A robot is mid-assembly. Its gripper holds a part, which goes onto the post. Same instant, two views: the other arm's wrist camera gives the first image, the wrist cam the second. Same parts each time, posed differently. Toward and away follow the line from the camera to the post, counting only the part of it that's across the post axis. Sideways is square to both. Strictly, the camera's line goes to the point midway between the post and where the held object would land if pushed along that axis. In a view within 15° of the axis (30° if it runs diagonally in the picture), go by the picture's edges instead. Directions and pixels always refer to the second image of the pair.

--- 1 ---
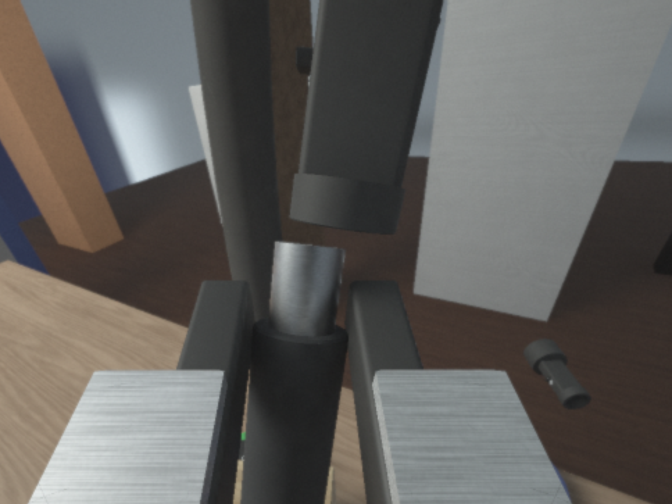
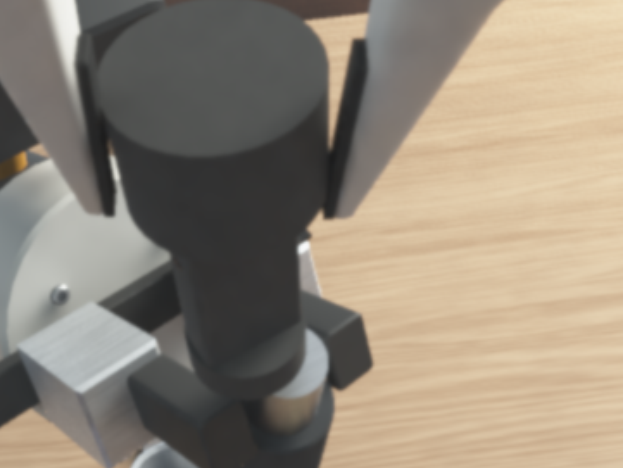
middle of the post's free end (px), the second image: [286, 359]
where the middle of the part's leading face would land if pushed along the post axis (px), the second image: [246, 359]
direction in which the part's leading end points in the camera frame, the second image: [0.09, 0.62, 0.78]

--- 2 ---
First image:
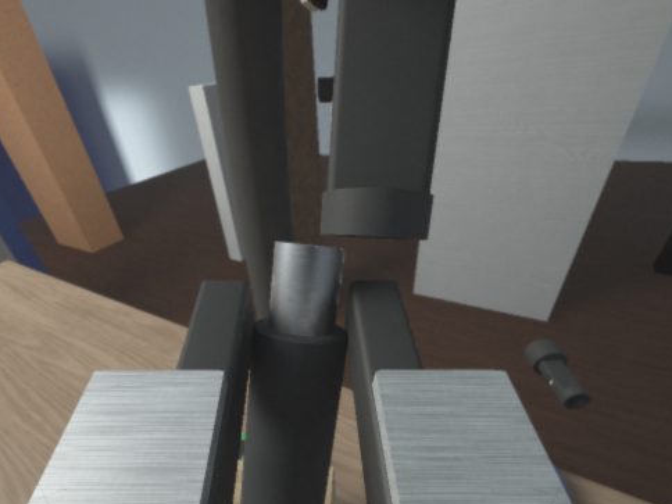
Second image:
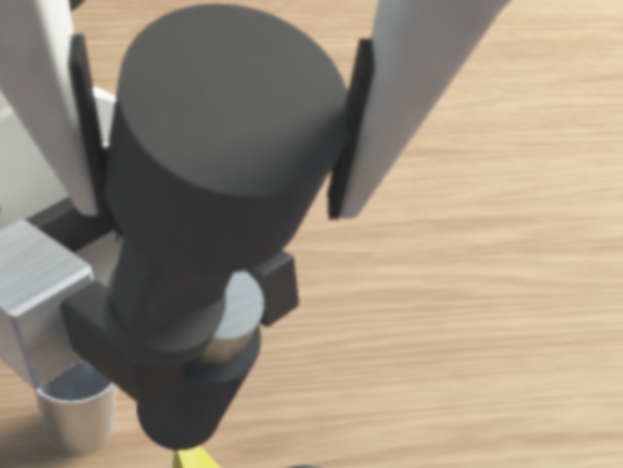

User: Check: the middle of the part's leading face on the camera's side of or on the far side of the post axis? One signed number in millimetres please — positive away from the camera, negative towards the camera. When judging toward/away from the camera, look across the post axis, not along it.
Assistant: -8.2
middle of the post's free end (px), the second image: [224, 300]
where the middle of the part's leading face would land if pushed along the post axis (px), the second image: [159, 318]
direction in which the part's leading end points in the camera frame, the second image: [-0.19, 0.48, 0.86]

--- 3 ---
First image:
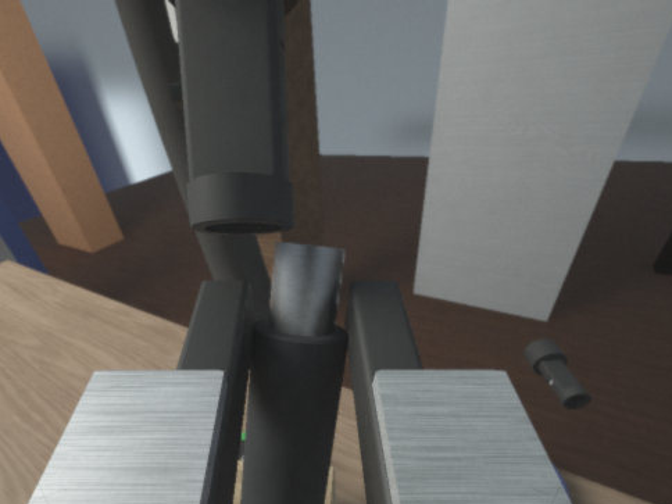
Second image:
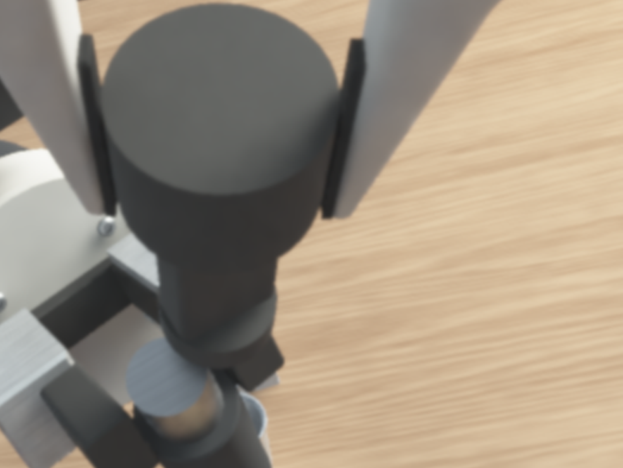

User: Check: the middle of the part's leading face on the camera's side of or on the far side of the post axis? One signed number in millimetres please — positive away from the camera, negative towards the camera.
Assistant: +5.5
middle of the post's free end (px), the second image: [166, 375]
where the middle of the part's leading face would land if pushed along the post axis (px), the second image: [219, 318]
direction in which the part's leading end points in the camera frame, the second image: [-0.01, 0.49, 0.87]

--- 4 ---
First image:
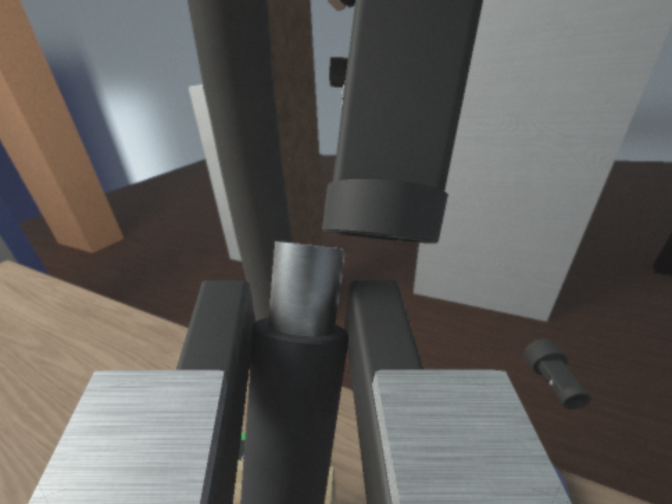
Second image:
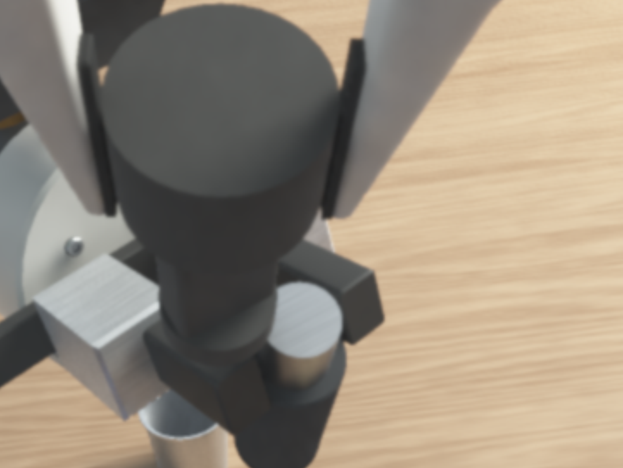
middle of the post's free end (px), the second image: [301, 319]
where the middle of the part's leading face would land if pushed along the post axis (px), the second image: [217, 318]
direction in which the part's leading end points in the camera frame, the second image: [-0.01, 0.48, 0.88]

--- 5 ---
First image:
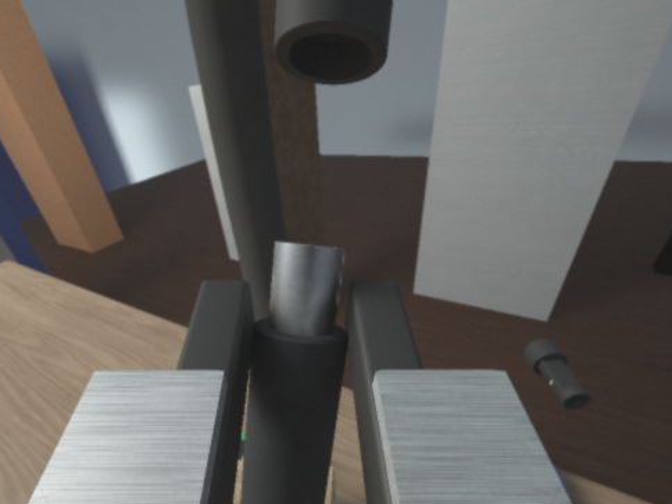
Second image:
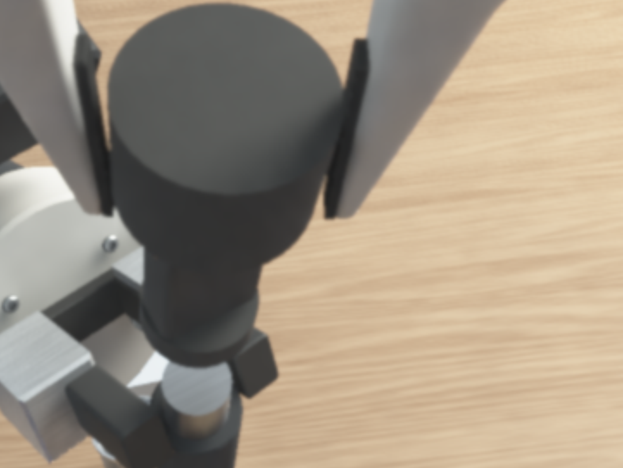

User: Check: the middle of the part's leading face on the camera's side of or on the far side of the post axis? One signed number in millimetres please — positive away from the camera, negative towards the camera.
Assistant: +0.3
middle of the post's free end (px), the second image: [196, 381]
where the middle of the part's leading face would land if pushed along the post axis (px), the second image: [196, 380]
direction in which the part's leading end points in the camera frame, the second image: [-0.07, 0.49, 0.87]
